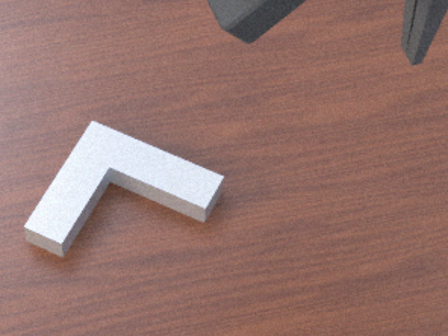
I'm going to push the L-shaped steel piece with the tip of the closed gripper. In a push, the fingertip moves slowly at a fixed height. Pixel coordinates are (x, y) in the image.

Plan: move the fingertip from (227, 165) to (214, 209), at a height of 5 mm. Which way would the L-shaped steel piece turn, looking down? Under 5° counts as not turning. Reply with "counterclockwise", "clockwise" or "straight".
clockwise
